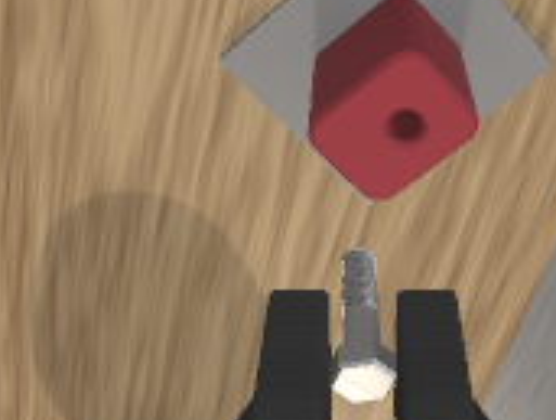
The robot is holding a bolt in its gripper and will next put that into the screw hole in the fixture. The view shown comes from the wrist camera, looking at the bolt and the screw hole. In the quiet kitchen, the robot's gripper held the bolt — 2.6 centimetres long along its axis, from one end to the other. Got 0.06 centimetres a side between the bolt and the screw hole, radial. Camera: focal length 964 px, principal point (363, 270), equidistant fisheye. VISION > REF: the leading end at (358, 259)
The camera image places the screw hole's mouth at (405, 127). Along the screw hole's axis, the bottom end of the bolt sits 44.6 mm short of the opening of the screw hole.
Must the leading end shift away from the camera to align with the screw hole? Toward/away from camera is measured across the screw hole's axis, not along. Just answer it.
no

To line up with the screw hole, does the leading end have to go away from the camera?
no

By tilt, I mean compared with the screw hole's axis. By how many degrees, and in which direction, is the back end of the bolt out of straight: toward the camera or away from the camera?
9°, away from the camera

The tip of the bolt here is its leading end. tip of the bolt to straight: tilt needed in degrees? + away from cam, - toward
+9°
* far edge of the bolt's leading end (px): (359, 272)
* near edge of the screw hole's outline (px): (404, 112)
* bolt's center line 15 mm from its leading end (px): (361, 326)
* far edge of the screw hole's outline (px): (406, 143)
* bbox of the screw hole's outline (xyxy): [388, 112, 423, 143]
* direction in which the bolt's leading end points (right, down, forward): [-0.03, -0.70, 0.71]
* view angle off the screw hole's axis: 27 degrees
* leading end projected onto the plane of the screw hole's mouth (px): (357, 136)
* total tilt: 9 degrees
